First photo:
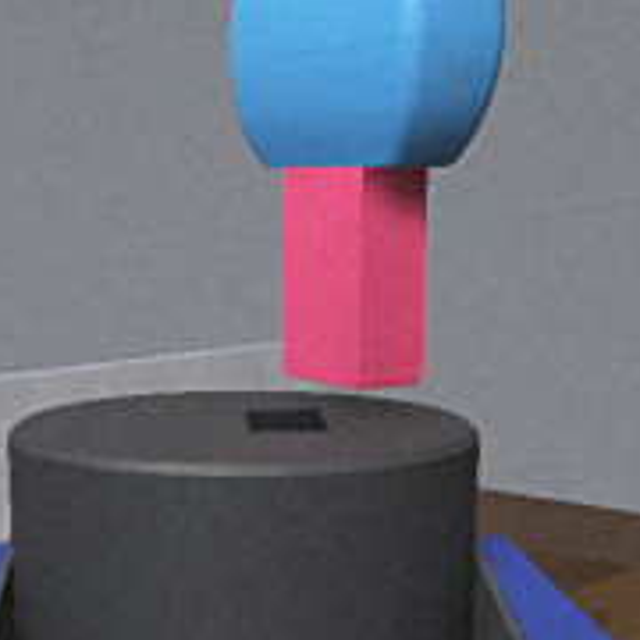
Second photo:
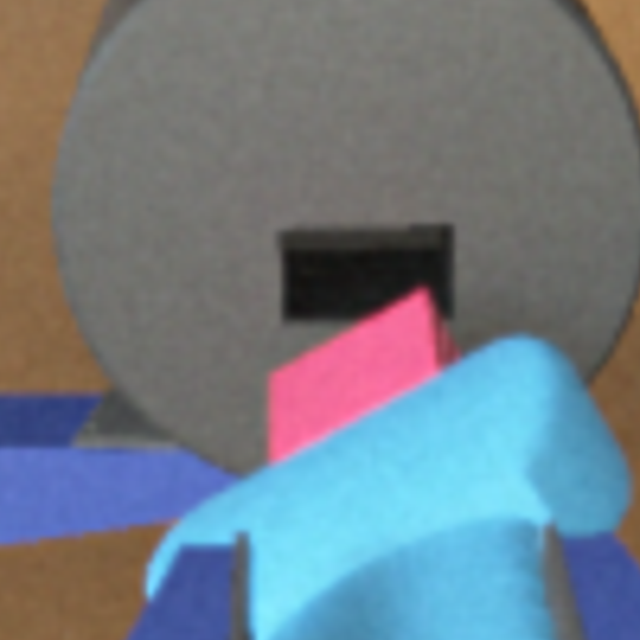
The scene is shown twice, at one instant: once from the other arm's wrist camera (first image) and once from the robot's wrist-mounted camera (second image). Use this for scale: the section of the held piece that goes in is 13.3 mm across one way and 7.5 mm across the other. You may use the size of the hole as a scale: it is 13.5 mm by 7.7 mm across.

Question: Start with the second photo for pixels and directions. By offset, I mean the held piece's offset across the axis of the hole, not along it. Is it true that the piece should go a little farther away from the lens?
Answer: No
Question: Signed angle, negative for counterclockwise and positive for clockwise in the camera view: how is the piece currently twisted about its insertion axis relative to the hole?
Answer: -29°
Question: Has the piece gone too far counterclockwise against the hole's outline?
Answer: Yes
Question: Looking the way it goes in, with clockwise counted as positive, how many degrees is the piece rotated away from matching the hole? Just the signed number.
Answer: -29
